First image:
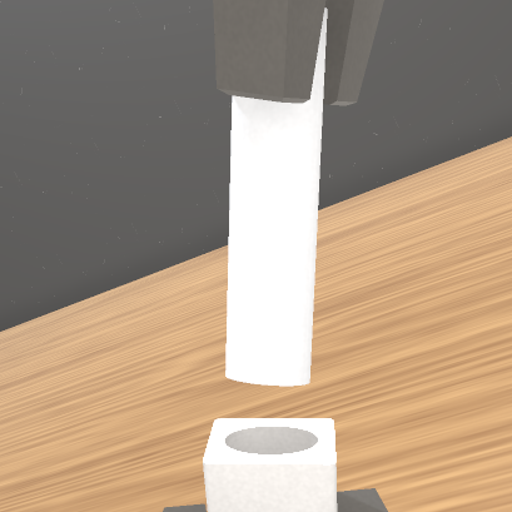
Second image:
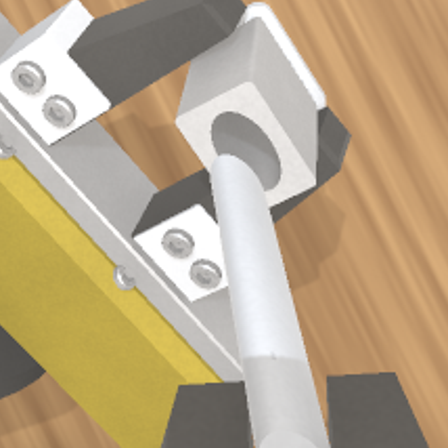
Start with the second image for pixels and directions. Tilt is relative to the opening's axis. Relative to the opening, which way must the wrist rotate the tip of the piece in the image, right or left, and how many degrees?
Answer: Right, 10 degrees
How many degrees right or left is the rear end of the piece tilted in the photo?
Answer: 10° right.
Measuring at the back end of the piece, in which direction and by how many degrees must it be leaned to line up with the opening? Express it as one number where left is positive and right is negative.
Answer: +10°
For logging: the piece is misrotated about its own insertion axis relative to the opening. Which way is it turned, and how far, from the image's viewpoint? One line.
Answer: clockwise 6 degrees
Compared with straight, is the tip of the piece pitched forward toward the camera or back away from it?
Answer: The tip is pitched back away from the camera.
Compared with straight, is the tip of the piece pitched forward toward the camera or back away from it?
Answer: The tip is pitched back away from the camera.
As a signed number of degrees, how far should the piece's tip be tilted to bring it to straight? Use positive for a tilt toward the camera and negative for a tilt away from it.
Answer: +3°
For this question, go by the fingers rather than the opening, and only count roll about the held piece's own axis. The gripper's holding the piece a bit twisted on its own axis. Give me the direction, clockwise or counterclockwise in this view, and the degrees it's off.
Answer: Counterclockwise, 21°
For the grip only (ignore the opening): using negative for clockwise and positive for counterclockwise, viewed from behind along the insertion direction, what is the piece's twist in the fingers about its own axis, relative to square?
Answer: 21°
